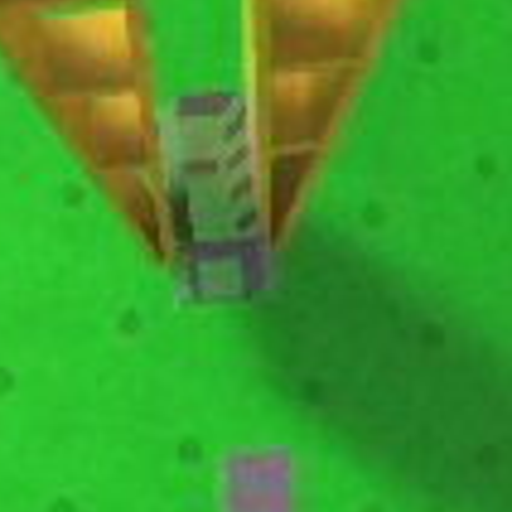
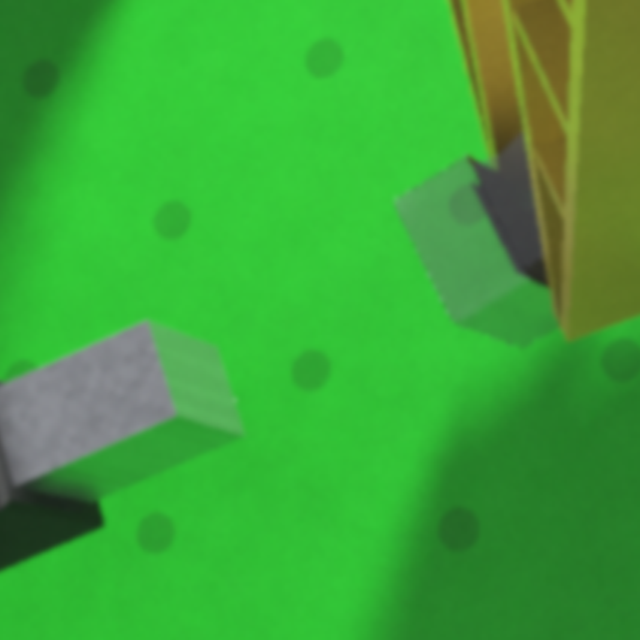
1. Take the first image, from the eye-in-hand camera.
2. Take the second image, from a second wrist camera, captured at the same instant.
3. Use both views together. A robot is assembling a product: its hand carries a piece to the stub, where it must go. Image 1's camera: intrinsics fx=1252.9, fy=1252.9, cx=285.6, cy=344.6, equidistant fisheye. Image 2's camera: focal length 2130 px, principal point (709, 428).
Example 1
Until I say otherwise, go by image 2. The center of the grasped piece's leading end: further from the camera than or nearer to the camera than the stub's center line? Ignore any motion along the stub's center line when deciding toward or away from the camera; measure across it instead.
Further

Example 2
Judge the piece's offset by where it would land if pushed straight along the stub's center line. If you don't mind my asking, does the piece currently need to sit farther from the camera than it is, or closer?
closer

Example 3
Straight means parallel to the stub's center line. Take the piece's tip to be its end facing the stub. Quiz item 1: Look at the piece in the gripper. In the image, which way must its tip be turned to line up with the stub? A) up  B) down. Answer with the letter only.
A

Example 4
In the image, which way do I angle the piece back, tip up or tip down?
Tip up

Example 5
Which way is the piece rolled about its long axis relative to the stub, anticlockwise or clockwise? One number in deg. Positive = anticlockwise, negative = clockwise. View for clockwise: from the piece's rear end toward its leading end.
2

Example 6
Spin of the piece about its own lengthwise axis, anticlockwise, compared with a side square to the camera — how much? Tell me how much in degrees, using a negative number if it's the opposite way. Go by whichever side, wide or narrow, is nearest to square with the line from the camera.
-20

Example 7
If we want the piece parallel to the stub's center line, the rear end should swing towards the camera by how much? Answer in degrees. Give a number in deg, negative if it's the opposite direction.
0

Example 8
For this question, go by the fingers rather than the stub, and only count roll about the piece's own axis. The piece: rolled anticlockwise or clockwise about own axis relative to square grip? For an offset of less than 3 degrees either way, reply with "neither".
Anticlockwise

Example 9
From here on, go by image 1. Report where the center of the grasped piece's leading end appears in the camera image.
(224, 298)

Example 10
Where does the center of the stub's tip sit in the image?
(250, 452)

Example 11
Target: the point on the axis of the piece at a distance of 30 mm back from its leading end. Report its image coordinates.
(199, 111)

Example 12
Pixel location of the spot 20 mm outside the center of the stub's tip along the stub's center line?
(246, 317)

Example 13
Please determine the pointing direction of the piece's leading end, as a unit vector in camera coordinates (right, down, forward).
[0.14, 0.99, -0.03]

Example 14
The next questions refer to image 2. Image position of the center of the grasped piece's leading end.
(458, 277)

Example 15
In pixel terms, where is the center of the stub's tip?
(197, 379)

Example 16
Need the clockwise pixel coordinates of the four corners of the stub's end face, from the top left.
(147, 319), (217, 346), (245, 436), (176, 415)

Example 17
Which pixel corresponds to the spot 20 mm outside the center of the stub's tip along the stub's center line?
(391, 294)

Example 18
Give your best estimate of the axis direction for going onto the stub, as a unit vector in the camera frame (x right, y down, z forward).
[-0.91, 0.38, 0.18]

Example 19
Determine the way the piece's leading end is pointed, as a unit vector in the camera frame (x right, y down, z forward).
[-0.85, 0.49, 0.20]

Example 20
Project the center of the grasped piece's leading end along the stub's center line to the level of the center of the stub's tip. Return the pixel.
(233, 376)

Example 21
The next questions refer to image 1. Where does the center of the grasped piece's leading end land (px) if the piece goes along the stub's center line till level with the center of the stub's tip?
(228, 454)
